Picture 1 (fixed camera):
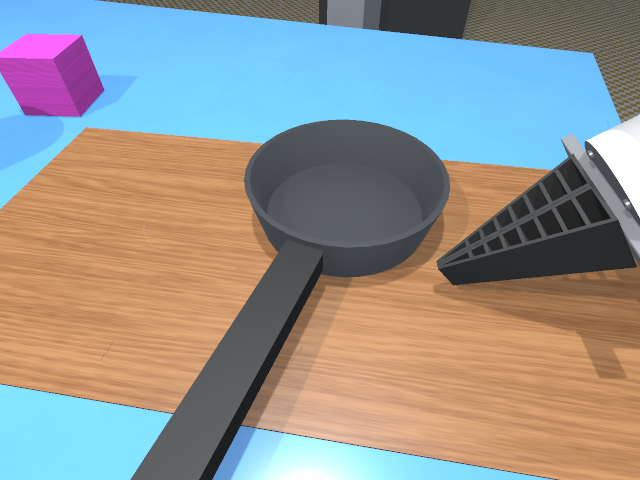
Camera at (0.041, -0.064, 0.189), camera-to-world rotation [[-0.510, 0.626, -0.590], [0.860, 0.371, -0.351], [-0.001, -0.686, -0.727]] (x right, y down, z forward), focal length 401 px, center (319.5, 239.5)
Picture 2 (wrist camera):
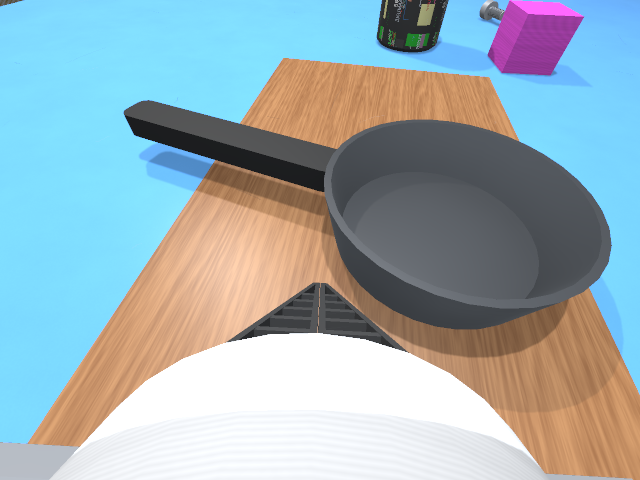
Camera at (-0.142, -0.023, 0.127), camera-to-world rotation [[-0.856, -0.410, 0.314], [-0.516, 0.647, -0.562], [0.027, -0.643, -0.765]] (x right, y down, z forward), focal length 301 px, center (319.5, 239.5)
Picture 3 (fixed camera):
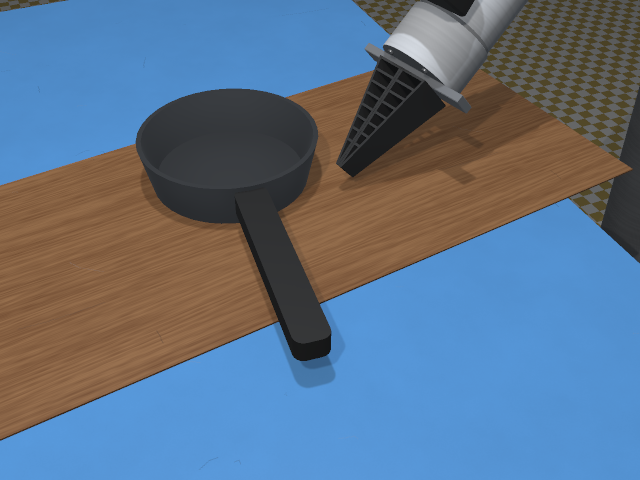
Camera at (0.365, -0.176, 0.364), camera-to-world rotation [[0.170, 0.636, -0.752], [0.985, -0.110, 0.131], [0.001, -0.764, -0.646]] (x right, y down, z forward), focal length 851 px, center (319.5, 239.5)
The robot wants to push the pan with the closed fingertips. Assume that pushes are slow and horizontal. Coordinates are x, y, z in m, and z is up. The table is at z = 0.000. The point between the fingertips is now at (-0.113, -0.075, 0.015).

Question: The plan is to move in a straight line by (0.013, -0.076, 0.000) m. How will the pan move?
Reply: It slides, and turns clockwise by about 20° (seen from above).
